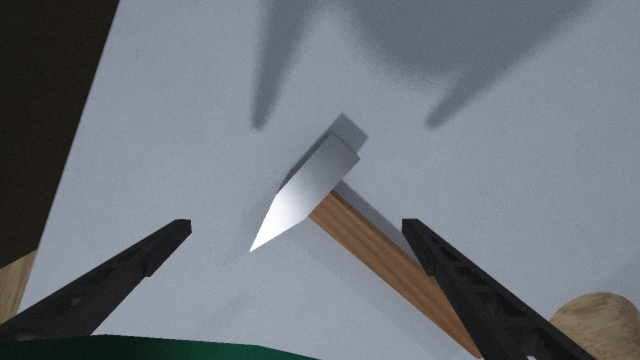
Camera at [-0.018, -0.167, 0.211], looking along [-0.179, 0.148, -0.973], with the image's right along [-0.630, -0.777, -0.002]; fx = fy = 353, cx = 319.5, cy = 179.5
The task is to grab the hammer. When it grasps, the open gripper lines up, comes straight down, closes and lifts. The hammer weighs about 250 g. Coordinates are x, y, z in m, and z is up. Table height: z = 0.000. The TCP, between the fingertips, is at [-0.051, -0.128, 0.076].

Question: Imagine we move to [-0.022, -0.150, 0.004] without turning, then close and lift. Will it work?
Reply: No

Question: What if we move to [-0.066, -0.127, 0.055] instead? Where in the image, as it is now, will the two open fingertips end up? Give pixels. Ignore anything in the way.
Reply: [227, 233] and [408, 233]

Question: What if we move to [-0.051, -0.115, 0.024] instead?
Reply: [208, 205] and [361, 205]
